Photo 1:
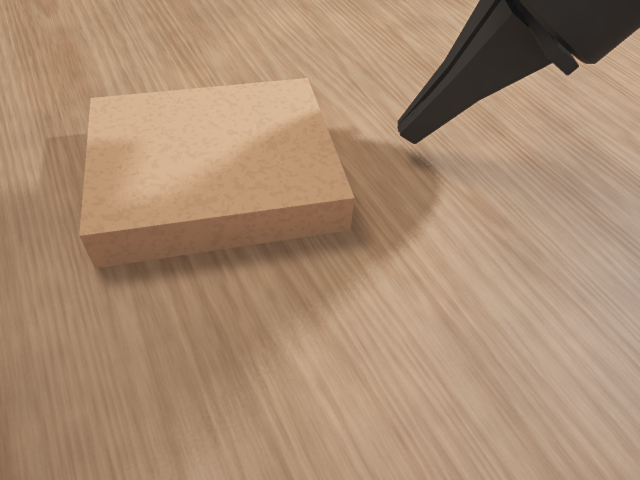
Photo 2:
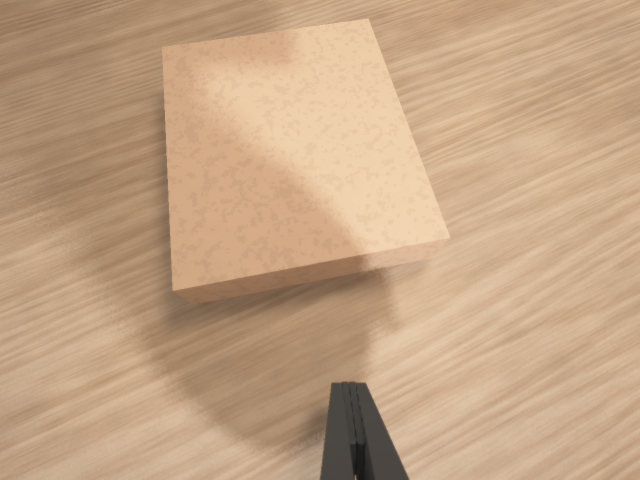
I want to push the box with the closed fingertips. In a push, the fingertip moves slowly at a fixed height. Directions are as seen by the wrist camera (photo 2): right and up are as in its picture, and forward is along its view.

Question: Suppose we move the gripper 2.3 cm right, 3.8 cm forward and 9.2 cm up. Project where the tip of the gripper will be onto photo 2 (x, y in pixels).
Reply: (392, 157)

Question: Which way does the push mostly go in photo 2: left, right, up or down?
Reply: up

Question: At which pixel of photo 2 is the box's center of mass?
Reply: (290, 147)

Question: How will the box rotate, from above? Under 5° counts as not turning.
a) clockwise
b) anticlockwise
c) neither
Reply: b
